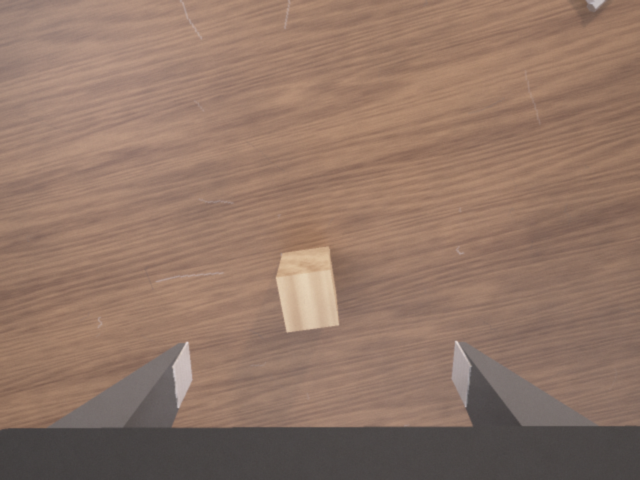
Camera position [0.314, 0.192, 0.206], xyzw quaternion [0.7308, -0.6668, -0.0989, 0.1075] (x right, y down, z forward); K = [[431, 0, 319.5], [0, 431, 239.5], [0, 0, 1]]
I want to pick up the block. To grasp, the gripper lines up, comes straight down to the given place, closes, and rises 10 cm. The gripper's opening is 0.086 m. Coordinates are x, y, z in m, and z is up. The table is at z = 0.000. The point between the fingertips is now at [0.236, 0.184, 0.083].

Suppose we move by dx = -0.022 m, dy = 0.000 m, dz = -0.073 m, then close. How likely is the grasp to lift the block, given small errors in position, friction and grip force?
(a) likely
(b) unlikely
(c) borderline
c

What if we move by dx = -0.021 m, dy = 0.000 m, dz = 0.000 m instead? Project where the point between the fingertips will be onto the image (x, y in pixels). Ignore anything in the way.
[316, 413]

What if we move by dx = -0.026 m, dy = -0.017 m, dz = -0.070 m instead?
[350, 329]

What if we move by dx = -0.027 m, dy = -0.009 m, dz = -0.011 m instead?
[338, 409]

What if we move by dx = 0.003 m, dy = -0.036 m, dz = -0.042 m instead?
[408, 306]
